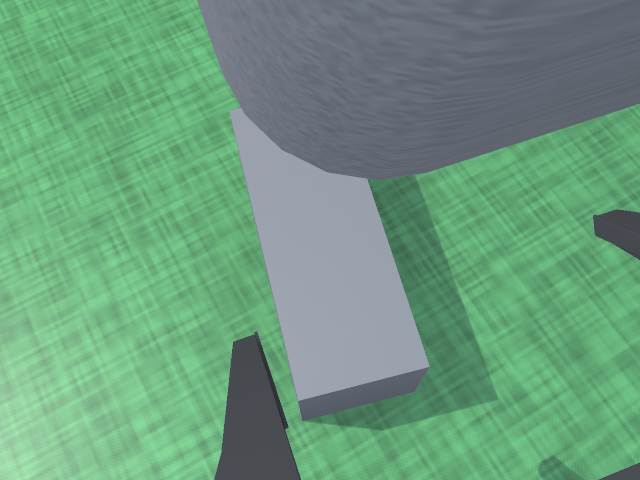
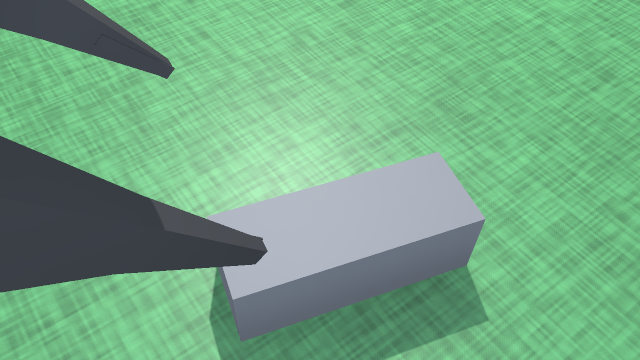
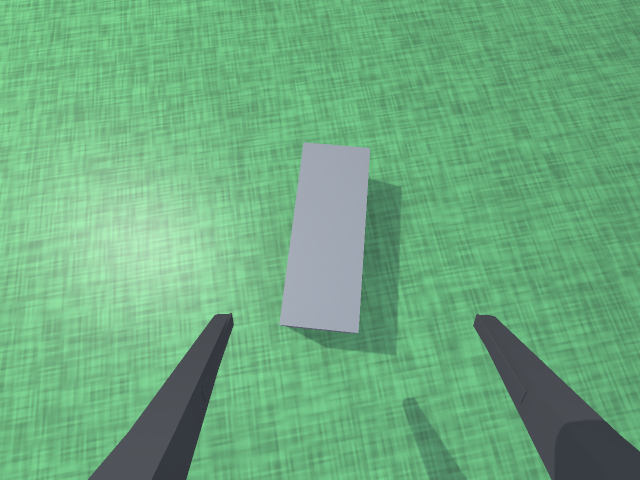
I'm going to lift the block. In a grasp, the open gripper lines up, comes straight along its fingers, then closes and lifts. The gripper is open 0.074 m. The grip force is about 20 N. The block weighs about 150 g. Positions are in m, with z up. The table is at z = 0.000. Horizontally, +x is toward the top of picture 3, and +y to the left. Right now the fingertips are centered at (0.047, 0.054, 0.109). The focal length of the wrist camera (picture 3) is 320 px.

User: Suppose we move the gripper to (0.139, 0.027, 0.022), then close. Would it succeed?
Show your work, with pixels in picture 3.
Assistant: Open fingertips: (321, 179) and (435, 179)
Their height above the table: 0.022 m
Way in: a finger hits the block at (321, 194).
Answer: No

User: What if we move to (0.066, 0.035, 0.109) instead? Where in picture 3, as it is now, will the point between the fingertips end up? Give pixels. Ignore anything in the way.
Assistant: (410, 257)

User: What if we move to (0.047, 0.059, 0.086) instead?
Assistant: (334, 322)
